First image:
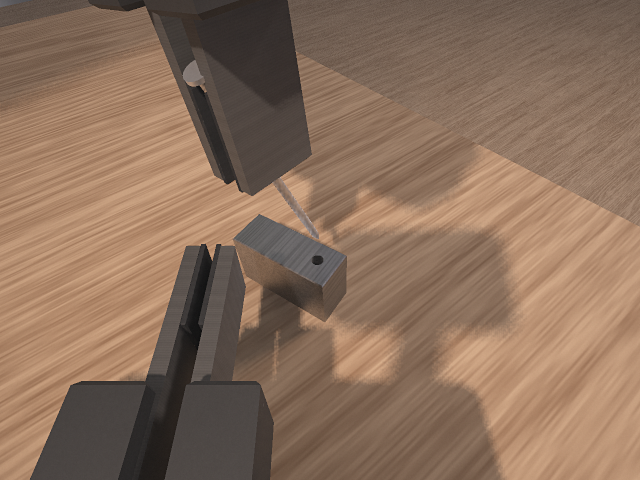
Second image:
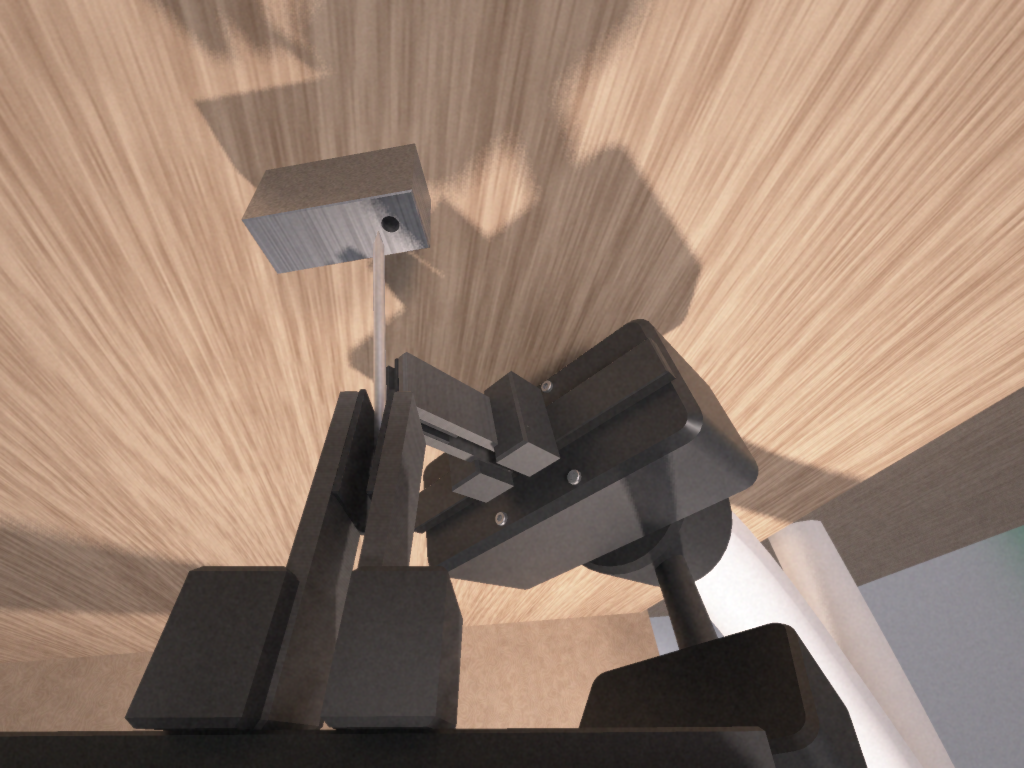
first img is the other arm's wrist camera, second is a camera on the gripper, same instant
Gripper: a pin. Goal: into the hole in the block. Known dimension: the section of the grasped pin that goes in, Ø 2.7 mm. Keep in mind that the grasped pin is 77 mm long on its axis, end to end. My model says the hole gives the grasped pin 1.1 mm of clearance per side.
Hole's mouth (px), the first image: (317, 260)
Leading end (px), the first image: (318, 238)
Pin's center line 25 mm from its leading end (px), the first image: (295, 206)
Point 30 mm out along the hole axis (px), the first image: (312, 204)
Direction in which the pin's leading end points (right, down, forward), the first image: [0.29, 0.39, 0.87]
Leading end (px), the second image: (378, 231)
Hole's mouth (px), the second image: (390, 224)
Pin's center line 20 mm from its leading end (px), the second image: (379, 301)
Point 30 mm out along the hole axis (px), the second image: (382, 295)
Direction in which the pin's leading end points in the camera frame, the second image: [-0.10, -0.95, 0.30]
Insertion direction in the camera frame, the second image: [-0.11, -0.78, 0.62]
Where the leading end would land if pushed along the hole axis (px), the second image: (381, 213)
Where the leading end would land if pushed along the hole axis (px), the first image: (319, 252)
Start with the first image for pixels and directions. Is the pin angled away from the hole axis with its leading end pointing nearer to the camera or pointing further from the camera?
Further
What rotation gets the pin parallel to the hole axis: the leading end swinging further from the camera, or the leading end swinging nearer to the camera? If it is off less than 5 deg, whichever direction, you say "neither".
Nearer
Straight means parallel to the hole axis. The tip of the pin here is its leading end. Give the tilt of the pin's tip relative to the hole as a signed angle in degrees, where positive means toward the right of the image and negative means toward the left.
+15°
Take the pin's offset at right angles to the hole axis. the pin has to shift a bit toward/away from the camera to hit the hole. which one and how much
toward, 3.6 mm
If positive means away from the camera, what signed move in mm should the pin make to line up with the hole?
-3.6 mm
